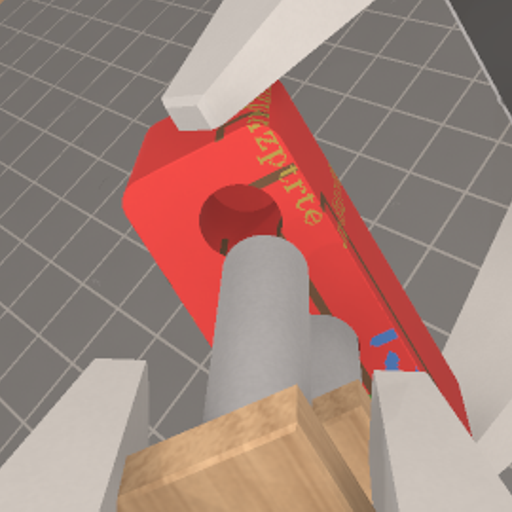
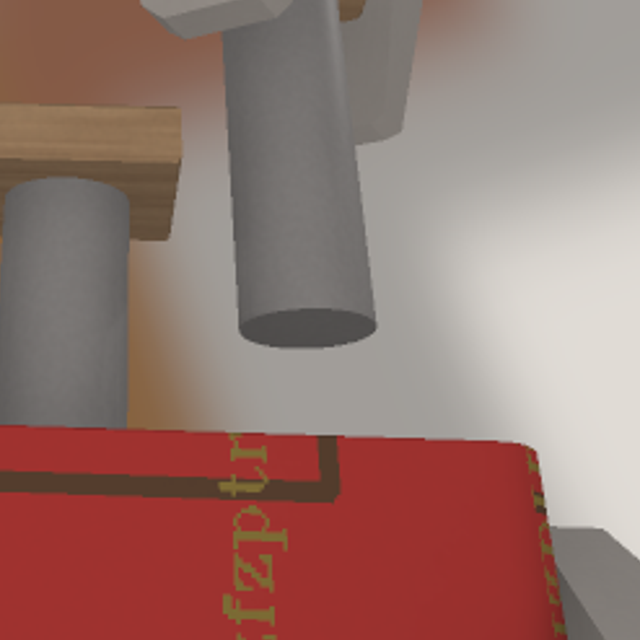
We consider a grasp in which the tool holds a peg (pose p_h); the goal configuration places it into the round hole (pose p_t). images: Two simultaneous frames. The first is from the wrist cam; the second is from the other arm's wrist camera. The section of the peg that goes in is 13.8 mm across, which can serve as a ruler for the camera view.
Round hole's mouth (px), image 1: (240, 222)
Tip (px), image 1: (265, 273)
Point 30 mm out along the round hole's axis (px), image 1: (228, 335)
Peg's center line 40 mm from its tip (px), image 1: (254, 480)
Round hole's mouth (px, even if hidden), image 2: (349, 466)
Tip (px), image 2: (307, 329)
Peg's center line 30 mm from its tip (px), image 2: (284, 69)
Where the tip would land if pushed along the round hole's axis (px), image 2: (316, 458)
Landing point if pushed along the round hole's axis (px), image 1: (267, 231)
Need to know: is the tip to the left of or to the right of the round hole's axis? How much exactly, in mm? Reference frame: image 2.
Left, 3 mm
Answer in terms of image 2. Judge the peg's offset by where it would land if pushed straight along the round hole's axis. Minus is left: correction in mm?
3 mm
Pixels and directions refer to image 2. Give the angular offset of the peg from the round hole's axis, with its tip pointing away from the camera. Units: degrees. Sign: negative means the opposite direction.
0
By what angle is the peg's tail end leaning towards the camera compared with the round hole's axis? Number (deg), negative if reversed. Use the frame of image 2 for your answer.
0
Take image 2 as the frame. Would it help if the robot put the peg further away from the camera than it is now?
Yes
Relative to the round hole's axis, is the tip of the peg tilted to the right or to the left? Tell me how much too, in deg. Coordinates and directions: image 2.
Right, 1°
